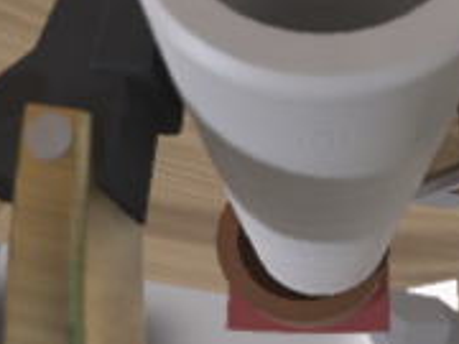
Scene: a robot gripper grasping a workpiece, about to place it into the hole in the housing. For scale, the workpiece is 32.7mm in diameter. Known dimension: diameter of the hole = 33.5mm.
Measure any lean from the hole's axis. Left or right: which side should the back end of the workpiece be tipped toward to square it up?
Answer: Left
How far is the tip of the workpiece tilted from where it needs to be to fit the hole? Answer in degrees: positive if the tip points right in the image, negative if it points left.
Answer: -2°
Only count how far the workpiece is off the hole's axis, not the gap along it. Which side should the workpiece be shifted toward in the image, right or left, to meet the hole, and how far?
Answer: Left, 4.8 mm
